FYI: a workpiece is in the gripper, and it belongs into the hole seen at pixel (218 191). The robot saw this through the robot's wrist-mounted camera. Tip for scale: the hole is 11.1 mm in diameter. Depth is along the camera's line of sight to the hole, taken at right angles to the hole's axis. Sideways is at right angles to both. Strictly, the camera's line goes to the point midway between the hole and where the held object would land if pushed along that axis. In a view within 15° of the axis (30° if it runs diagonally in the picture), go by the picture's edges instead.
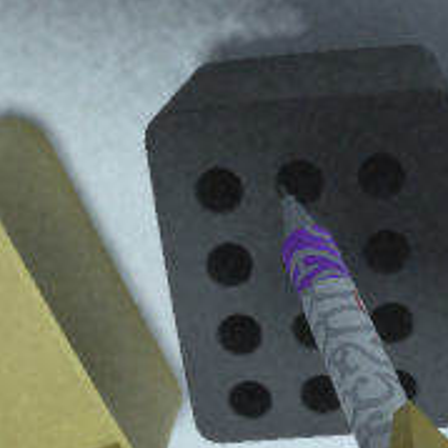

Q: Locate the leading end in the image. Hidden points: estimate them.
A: (281, 187)

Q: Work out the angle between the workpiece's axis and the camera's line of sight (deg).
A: 38°

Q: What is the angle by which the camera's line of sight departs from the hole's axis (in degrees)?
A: 19°

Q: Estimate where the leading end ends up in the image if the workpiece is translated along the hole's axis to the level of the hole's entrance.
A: (290, 151)

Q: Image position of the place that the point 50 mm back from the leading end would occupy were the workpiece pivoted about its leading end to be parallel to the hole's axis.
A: (258, 285)

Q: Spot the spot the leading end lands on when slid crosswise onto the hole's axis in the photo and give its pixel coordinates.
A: (200, 232)

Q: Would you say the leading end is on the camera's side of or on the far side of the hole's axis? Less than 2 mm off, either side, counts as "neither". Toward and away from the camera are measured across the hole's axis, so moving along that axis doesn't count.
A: Camera's side

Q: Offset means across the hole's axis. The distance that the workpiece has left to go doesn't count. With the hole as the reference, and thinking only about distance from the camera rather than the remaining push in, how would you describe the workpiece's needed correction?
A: Further from the camera

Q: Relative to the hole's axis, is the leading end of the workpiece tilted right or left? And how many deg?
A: Left, 23°

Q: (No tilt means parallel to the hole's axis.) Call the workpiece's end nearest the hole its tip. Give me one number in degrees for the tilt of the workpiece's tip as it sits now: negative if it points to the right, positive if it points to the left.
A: +23°

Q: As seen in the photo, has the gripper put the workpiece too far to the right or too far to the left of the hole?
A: It has put it too far to the right.

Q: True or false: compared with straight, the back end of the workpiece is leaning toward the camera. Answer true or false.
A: false
